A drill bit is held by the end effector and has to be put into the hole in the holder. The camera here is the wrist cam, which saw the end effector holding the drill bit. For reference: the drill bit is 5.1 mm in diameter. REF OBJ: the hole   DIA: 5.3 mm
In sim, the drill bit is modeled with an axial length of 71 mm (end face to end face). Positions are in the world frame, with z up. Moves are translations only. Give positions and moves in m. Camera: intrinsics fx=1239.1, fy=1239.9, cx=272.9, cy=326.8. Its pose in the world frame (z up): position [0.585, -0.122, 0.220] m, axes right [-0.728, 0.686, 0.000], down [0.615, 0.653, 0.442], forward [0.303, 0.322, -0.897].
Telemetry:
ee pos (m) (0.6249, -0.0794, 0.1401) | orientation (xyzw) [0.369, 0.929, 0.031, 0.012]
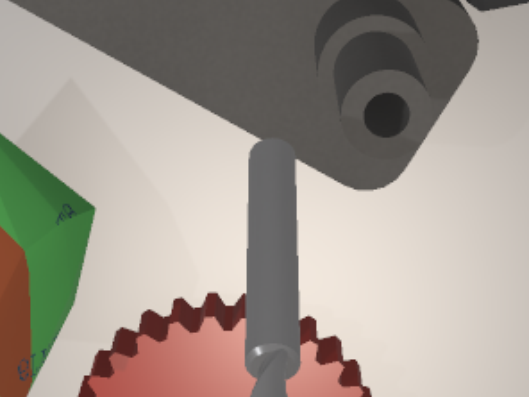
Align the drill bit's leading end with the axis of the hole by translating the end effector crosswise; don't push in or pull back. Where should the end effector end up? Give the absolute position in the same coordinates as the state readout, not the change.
(0.6140, -0.0720, 0.1401)
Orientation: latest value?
[0.369, 0.929, 0.031, 0.012]
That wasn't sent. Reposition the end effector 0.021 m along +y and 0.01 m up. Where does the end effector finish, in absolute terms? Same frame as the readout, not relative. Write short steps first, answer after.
Now at (0.6249, -0.0794, 0.1401)
Move by (0.0000, 0.0210, 0.0100)
x: 0.6249 + 0.0000 = 0.6249
y: -0.0794 + 0.0210 = -0.0584
z: 0.1401 + 0.0100 = 0.1501
=> (0.6249, -0.0584, 0.1501)
